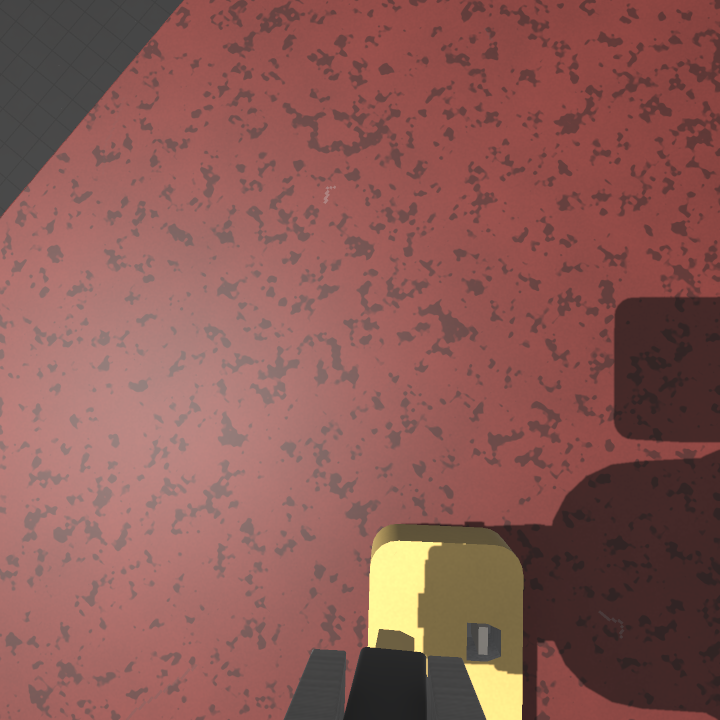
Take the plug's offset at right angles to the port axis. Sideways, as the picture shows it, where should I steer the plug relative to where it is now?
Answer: Further right
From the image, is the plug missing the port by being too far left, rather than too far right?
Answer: Yes
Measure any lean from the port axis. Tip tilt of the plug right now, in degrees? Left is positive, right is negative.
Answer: -4°
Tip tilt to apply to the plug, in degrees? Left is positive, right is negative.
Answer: +4°
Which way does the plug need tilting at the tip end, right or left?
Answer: Left
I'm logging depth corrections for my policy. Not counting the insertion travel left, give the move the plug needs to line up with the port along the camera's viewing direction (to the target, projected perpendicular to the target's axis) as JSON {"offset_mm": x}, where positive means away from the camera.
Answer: {"offset_mm": 11.2}
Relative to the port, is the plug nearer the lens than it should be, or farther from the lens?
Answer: Nearer
